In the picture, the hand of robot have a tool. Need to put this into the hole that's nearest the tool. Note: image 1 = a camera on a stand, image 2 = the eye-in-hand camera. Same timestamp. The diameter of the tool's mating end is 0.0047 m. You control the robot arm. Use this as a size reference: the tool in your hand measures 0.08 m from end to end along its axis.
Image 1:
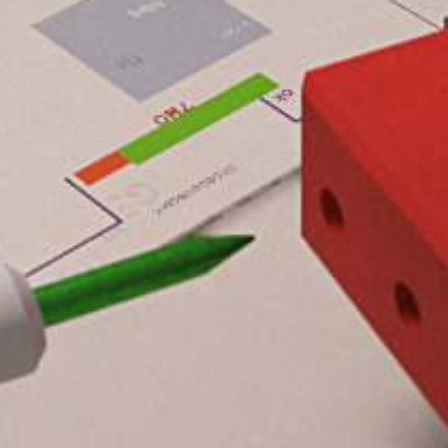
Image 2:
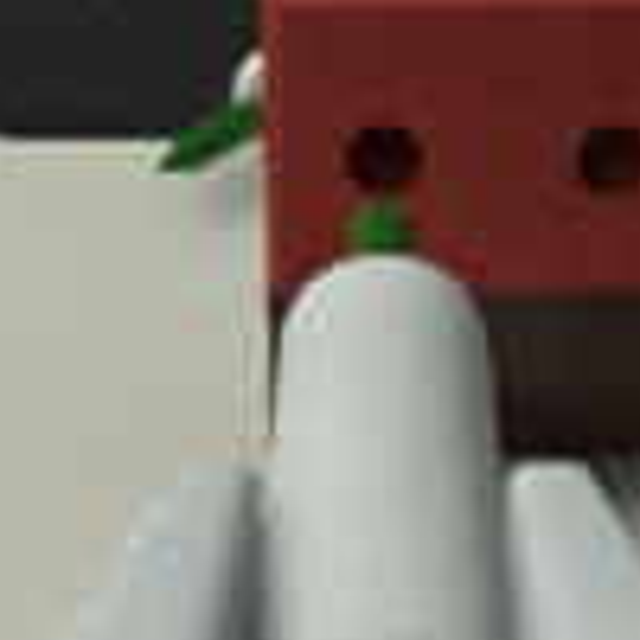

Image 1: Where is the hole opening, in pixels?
(332, 212)
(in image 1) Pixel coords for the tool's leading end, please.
(254, 237)
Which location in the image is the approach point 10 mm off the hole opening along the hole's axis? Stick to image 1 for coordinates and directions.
(255, 238)
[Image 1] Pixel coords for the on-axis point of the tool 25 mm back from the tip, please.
(52, 304)
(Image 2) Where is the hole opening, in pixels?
(384, 161)
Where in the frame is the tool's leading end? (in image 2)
(384, 200)
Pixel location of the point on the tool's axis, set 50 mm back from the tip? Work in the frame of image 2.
(384, 491)
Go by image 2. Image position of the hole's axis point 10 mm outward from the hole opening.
(384, 202)
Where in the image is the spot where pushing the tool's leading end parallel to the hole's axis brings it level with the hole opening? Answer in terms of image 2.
(383, 158)
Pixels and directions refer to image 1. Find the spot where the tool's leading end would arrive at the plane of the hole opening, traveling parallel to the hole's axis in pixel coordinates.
(332, 211)
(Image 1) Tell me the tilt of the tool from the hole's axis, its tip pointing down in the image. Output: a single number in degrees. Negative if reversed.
0.0
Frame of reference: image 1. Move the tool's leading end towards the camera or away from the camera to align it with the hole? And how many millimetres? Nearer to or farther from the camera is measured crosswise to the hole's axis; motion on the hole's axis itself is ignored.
away, 0.1 mm
